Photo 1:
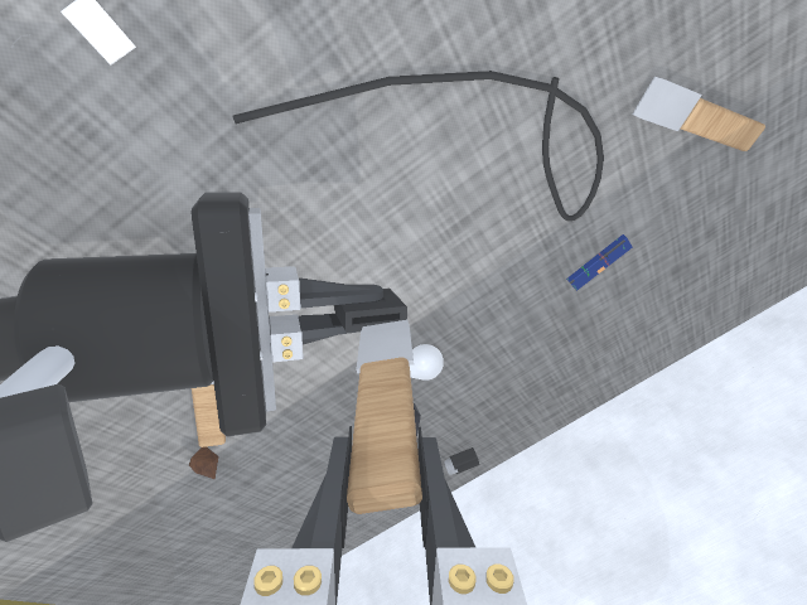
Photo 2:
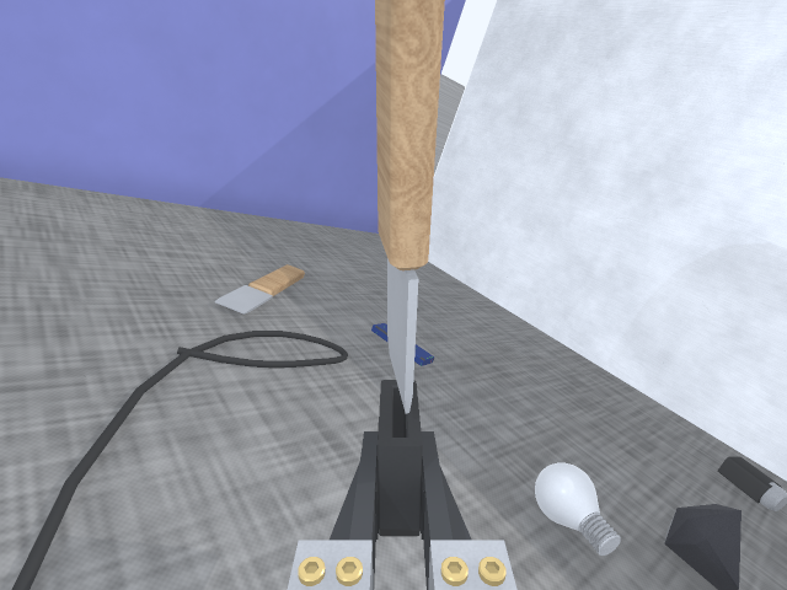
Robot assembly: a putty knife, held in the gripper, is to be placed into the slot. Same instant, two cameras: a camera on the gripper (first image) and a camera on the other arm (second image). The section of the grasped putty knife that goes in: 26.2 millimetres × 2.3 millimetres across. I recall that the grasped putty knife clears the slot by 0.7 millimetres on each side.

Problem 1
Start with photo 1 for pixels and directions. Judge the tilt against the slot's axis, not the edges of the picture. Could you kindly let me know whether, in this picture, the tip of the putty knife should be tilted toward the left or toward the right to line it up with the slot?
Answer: The tip should be tilted toward the left.

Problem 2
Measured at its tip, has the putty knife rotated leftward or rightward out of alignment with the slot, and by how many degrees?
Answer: Rightward, 17°
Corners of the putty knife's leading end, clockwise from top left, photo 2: (389, 355), (392, 354), (409, 413), (405, 413)
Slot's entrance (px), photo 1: (376, 319)
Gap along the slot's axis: 8.2 mm

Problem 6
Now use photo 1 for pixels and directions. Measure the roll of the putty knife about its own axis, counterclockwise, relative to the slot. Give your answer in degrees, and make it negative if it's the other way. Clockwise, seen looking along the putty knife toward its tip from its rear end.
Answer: 11

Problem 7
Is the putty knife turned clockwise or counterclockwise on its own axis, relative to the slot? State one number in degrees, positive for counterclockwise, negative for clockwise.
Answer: 11
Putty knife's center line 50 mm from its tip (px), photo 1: (385, 370)
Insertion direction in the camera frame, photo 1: [-0.33, -0.35, 0.88]
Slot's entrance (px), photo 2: (399, 408)
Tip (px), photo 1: (385, 324)
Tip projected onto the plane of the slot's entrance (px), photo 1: (381, 318)
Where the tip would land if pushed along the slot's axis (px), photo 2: (398, 404)

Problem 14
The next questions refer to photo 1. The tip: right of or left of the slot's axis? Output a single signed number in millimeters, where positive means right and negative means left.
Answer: 2.4

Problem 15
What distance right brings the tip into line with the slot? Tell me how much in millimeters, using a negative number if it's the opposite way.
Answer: -2.4
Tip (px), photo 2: (398, 381)

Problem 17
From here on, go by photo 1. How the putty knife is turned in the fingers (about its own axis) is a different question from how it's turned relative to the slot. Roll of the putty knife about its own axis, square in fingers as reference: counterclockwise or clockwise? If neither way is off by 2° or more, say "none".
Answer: Counterclockwise
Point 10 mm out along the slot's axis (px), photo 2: (399, 380)

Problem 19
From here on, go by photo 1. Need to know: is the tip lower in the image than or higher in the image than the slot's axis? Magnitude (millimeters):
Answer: Higher, 0.1 mm
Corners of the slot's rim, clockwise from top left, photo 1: (352, 318), (400, 313), (400, 319), (352, 324)
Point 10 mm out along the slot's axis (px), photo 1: (382, 326)
